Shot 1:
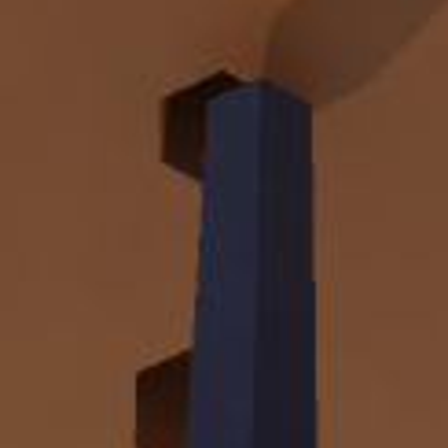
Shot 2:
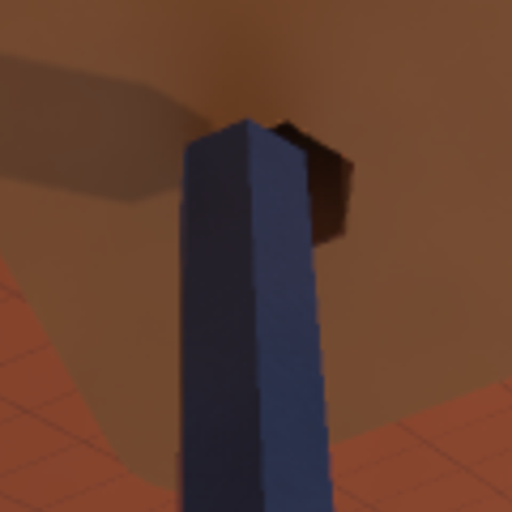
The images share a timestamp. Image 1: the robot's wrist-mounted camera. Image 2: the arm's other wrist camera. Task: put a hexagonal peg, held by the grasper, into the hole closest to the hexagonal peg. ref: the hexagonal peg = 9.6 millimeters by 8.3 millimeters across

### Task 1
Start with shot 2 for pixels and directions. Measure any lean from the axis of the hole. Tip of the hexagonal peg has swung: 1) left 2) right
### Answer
1

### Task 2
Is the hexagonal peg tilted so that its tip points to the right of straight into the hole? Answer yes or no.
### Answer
no

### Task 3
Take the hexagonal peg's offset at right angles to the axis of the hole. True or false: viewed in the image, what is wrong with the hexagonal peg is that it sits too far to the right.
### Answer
False

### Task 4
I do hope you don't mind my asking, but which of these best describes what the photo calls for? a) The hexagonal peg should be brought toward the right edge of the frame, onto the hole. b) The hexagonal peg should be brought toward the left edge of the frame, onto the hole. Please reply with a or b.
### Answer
a

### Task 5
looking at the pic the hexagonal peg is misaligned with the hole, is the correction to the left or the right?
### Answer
to the right

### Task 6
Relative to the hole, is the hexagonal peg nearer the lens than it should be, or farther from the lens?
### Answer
Nearer

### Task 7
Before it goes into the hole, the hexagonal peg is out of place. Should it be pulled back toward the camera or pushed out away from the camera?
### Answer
Pushed out

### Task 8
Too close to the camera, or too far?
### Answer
Too close.
